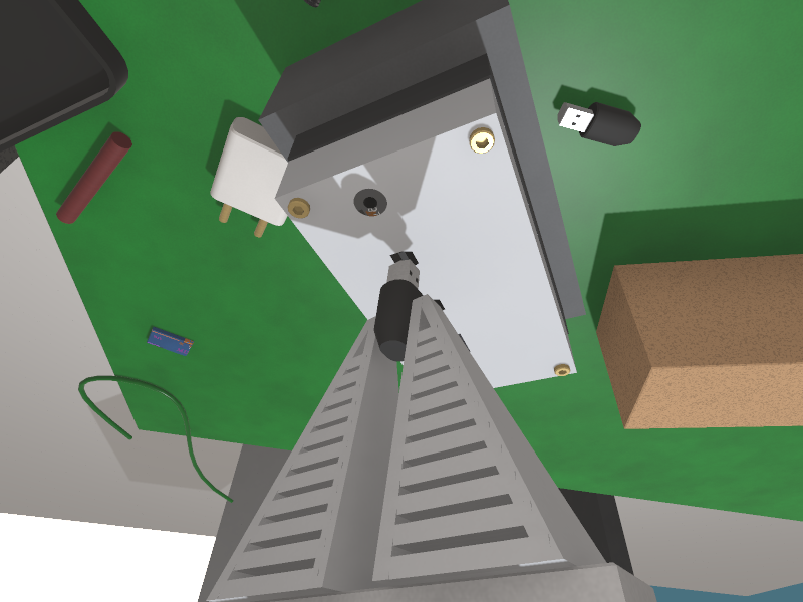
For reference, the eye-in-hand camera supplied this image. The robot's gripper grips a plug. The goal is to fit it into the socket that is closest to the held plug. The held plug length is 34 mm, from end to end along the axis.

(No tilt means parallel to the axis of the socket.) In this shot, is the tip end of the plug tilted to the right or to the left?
It's tilted to the right.

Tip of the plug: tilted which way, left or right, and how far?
2° to the right

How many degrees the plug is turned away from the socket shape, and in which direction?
11° counterclockwise

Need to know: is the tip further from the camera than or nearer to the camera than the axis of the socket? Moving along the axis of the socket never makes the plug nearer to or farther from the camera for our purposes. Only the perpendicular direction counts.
Nearer

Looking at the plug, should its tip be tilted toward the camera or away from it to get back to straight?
toward

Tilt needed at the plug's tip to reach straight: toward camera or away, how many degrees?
Toward, 2°

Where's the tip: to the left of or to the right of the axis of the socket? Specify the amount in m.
0.000 m

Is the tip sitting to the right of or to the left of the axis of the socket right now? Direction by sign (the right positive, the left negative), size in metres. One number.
0.000
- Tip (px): (405, 268)
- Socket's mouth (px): (405, 260)
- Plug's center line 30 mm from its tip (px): (397, 340)
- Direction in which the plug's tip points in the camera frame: [0.08, -0.72, 0.69]
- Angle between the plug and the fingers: 5°
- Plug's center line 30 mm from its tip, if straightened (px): (401, 343)
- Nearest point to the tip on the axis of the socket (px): (404, 276)
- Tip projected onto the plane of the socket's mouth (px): (406, 253)
